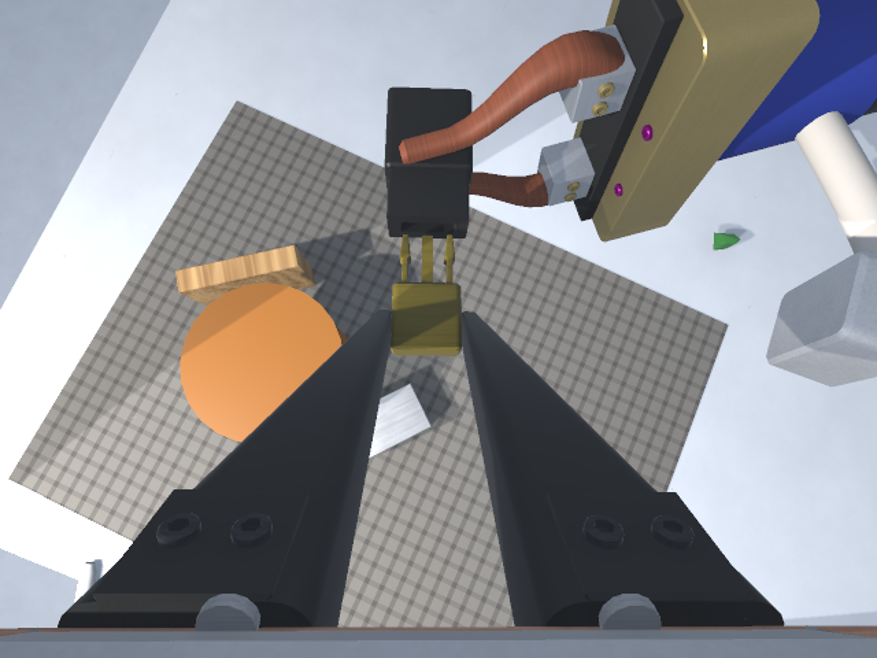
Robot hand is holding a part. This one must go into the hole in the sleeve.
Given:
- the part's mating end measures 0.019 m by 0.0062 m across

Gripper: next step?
It's lined up and straight, so slide it straight in.
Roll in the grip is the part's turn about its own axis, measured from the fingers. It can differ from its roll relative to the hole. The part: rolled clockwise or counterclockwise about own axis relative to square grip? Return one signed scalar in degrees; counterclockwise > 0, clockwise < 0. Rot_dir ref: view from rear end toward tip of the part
0
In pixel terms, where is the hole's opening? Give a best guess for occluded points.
[427, 227]
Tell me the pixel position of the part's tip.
[427, 238]
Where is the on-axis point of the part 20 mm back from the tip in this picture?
[426, 292]
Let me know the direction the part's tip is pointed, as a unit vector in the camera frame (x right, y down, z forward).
[0.01, -0.95, 0.30]
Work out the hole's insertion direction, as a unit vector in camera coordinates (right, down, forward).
[0.01, -0.95, 0.30]
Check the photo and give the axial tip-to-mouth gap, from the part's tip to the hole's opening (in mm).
4
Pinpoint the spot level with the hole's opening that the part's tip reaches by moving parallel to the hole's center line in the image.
[427, 227]
